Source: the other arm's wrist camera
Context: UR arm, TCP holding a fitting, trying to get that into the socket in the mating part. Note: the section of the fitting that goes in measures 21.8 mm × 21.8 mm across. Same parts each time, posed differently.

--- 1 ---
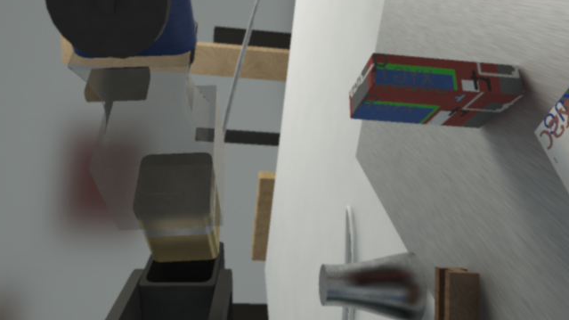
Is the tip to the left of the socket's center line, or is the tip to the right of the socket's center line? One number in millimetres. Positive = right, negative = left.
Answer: 2.4
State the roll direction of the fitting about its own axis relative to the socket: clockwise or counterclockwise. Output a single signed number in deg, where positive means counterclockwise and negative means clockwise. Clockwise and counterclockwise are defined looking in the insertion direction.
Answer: 3
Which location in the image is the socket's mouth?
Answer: [183, 261]
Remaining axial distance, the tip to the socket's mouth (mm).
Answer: 15.8 mm

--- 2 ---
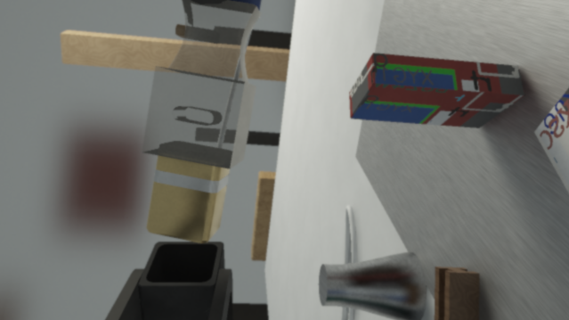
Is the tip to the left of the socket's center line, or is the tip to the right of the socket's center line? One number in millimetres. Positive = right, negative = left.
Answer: 1.2
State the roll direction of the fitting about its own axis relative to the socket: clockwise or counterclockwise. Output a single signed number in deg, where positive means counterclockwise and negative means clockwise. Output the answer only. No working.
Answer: -6
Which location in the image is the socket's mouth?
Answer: [183, 261]
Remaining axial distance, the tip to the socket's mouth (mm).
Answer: 14.4 mm

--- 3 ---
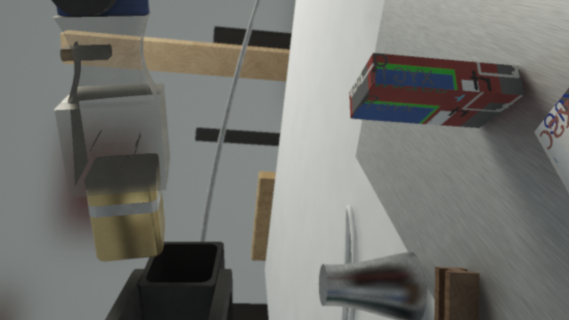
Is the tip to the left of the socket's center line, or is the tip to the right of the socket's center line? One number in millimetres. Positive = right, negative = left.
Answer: -16.7
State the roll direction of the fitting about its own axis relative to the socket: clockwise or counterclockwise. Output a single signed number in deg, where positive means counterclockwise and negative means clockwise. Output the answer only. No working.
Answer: 10
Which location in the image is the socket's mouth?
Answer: [183, 261]
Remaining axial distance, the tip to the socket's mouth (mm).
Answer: 8.7 mm
